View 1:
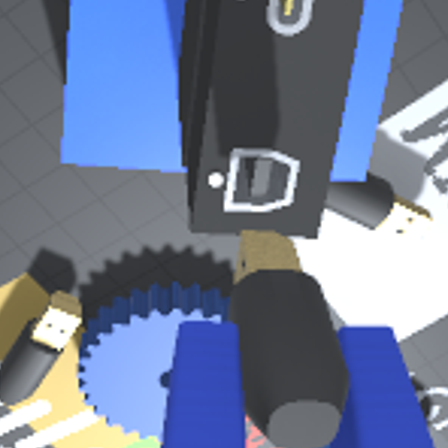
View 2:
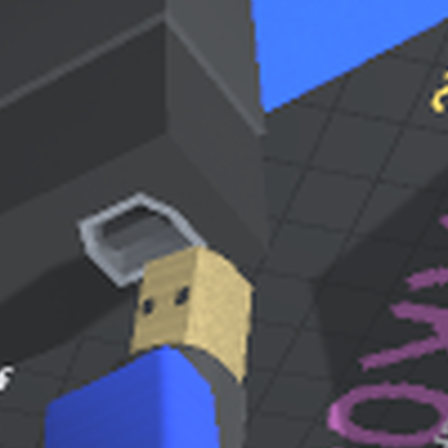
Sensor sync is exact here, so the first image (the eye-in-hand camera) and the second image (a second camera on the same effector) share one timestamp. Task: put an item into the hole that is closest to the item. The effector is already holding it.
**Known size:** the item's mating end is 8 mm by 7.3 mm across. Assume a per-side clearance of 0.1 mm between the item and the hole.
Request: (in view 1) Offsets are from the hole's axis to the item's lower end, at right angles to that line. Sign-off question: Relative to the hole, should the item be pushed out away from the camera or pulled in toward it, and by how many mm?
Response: In toward the camera, 6 mm

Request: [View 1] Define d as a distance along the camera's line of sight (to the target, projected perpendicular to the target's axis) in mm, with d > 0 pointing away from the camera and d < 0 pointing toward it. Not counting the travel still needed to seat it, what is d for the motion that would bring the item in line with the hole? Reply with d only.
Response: -6

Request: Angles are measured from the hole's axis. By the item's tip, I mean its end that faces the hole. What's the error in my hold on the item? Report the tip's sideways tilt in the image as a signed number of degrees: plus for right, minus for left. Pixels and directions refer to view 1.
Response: -2°

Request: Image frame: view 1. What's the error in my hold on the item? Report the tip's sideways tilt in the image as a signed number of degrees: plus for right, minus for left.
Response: -2°

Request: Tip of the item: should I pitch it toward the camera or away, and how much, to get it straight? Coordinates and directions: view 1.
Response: Toward, 8°

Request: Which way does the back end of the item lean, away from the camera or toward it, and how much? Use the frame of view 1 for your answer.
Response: Toward the camera, 8 degrees.

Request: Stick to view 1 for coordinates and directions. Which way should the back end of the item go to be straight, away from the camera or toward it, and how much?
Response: Away from the camera, 8 degrees.

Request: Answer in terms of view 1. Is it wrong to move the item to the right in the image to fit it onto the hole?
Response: No

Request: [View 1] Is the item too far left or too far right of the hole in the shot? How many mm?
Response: Left, 1 mm

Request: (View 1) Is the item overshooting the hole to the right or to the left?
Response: left
